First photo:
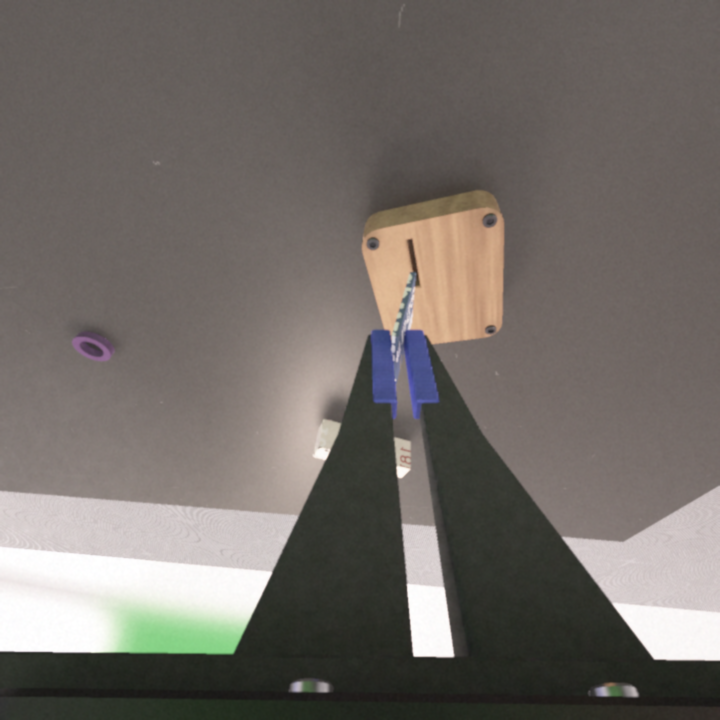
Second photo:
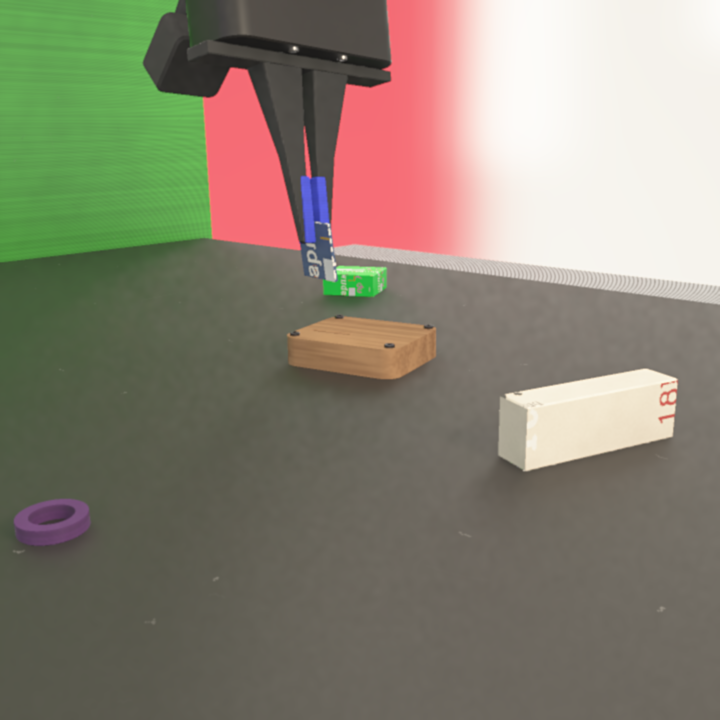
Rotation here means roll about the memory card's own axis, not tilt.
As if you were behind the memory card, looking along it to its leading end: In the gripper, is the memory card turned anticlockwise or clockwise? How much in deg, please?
2° anticlockwise
